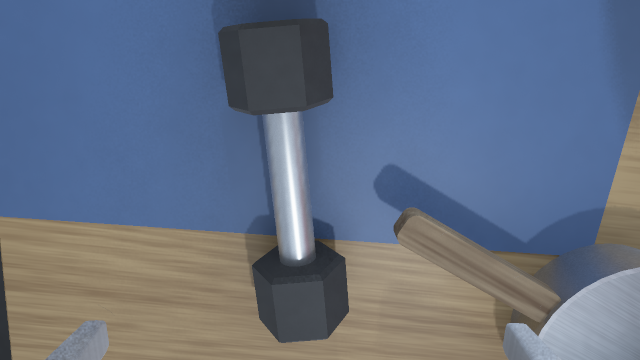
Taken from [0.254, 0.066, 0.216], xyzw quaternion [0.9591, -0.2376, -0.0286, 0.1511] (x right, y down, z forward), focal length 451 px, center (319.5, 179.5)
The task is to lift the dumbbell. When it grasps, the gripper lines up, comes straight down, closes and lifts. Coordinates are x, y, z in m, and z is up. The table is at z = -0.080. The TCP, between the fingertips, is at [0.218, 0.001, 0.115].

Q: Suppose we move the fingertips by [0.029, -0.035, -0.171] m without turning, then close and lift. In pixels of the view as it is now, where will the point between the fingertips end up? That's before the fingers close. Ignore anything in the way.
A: [376, 187]

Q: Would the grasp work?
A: No
